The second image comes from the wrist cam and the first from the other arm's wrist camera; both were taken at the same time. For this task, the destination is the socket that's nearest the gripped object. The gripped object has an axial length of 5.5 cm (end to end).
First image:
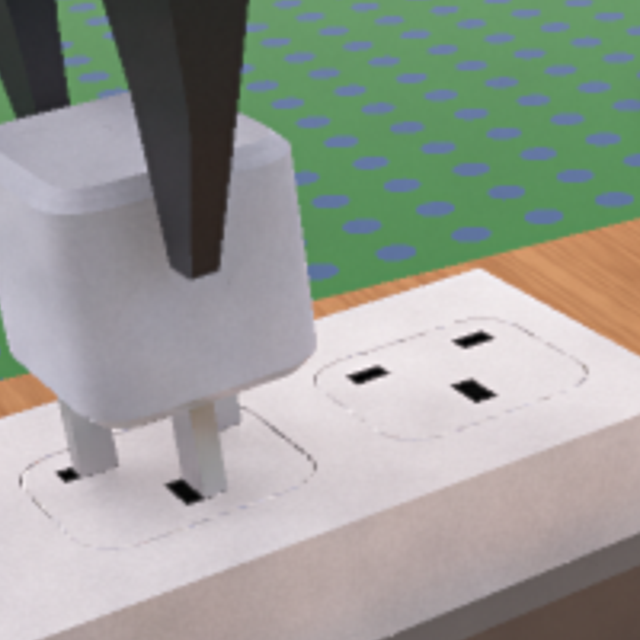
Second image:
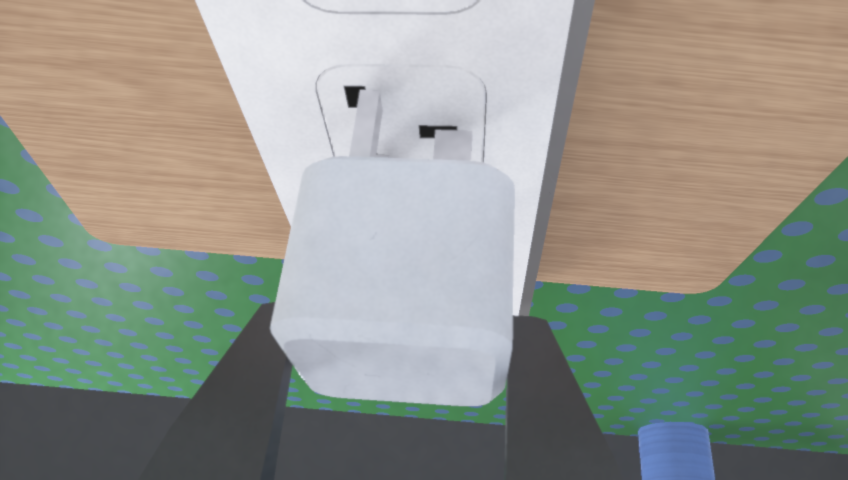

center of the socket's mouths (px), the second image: (404, 131)

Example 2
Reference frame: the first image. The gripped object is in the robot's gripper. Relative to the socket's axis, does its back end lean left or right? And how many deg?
left, 1.1°

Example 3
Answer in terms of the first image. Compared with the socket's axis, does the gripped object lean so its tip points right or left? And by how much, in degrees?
right, 1.1°
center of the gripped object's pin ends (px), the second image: (420, 133)
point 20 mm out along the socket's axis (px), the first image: (149, 359)
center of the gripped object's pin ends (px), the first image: (184, 469)
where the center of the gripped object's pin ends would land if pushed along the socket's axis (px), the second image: (420, 127)

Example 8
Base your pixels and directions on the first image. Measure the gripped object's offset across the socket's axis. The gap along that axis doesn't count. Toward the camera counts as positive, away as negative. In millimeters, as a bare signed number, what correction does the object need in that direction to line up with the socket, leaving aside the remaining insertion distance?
-2.9

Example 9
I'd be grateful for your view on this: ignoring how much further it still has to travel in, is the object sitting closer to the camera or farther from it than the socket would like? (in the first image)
closer
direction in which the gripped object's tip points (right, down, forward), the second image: [0.08, -0.87, 0.49]
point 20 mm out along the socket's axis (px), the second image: (397, 206)

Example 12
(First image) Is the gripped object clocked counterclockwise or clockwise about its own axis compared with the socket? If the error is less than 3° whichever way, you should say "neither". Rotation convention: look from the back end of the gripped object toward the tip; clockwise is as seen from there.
neither
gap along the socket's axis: 1.7 mm
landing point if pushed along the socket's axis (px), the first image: (186, 478)

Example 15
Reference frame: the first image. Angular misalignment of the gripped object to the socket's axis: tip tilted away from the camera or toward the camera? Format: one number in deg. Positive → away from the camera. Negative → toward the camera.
-0.5
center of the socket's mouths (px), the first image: (167, 472)
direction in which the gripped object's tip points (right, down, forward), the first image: [0.07, 0.86, 0.50]

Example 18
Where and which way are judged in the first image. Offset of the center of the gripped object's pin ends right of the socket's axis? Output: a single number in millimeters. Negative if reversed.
2.7
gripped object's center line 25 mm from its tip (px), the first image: (158, 325)
